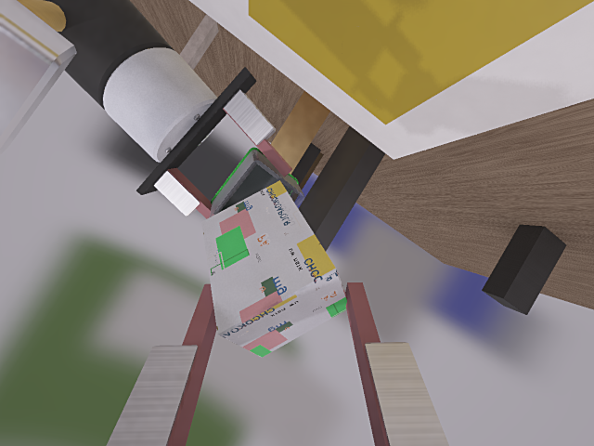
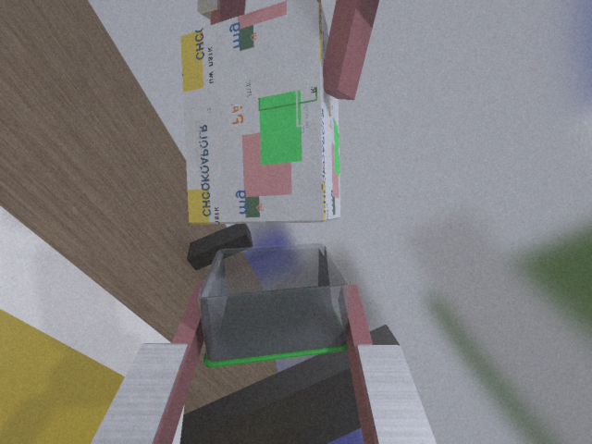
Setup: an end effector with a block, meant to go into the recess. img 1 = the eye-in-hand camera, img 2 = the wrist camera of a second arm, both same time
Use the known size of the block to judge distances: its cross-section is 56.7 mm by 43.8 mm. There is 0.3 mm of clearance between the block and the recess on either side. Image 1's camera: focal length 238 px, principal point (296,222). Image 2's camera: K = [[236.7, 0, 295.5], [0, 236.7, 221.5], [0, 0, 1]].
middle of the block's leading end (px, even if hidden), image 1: (255,221)
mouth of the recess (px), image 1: (257,209)
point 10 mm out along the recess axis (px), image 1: (258,215)
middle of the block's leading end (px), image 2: (272,221)
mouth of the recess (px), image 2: (274,264)
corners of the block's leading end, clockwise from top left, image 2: (191,224), (244,220), (338,218), (321,222)
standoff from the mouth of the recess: 24 mm
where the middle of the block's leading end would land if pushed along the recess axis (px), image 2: (274,268)
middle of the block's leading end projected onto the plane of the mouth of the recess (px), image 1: (253,206)
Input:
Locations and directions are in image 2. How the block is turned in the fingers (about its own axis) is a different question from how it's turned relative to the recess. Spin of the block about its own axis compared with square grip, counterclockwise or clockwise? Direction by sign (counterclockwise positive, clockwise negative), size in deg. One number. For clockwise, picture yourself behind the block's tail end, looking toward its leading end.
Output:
19
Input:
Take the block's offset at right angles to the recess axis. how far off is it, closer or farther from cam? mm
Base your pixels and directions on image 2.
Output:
closer, 4 mm
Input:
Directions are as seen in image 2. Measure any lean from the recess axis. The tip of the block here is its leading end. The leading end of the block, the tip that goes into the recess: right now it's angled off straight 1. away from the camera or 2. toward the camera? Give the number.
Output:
2
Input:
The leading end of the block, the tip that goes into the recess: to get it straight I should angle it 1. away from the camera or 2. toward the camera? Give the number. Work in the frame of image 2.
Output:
1
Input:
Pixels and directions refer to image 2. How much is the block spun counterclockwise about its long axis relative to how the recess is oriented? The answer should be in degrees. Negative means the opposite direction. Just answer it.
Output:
-26
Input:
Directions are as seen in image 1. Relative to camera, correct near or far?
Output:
Far
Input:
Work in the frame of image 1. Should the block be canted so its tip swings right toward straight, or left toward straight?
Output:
Right
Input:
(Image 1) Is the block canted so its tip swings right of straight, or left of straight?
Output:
Left
